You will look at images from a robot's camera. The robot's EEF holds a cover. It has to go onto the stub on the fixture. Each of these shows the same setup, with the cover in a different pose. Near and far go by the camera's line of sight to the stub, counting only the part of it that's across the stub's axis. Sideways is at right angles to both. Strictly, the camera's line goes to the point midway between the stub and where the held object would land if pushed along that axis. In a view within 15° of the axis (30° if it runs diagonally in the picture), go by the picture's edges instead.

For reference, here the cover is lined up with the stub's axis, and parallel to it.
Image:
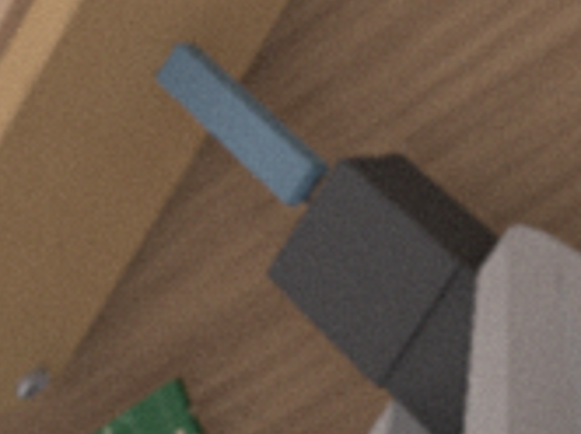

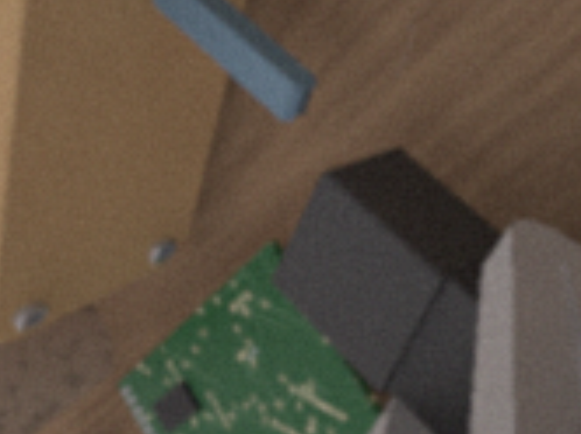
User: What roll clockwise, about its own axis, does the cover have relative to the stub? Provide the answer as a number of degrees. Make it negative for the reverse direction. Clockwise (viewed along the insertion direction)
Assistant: 11
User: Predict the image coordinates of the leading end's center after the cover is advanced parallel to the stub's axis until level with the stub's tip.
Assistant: [278, 157]
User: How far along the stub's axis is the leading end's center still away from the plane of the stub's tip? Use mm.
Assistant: 9 mm

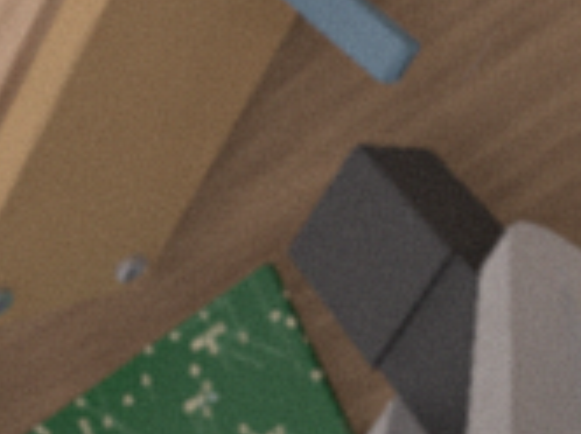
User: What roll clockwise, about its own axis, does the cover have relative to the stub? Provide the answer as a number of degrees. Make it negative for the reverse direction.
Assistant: 1
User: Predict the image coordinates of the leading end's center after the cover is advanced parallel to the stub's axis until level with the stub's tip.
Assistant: [339, 178]
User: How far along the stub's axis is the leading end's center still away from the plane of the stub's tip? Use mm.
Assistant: 3 mm

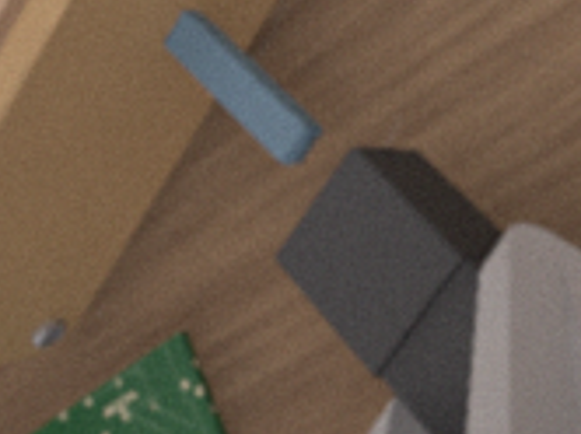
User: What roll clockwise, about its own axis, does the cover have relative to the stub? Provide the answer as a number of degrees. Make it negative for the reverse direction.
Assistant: 1
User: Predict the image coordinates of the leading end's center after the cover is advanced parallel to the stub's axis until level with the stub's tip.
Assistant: [296, 149]
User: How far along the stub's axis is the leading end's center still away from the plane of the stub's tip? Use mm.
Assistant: 9 mm

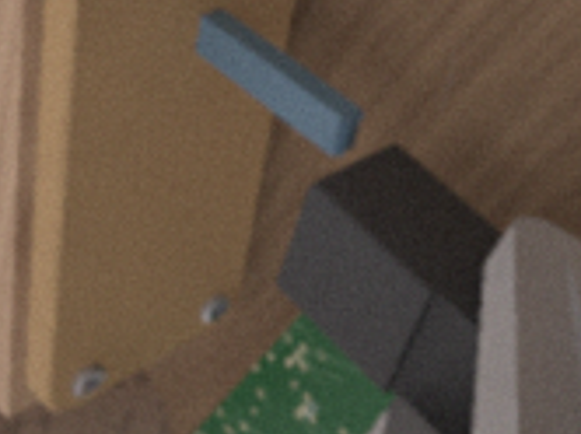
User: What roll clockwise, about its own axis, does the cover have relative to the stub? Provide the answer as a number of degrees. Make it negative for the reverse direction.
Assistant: 1
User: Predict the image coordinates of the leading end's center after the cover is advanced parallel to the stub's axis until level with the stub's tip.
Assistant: [317, 196]
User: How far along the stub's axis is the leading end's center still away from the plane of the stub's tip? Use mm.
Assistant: 3 mm
